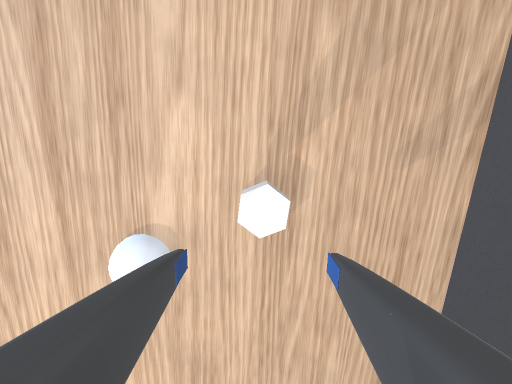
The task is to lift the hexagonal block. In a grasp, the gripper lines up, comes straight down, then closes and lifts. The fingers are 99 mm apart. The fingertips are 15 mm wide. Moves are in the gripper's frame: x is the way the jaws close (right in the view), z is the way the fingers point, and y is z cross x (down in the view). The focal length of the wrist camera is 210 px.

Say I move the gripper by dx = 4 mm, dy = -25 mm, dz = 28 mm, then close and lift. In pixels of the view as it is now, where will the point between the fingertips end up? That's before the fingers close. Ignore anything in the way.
(263, 215)

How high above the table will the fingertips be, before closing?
35 mm

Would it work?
No.

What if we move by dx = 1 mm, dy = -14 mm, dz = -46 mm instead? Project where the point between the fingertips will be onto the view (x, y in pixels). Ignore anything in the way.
(258, 281)

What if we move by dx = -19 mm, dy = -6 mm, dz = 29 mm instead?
(234, 235)

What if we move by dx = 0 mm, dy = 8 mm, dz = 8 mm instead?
(257, 264)

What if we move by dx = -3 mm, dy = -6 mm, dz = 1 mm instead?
(253, 251)
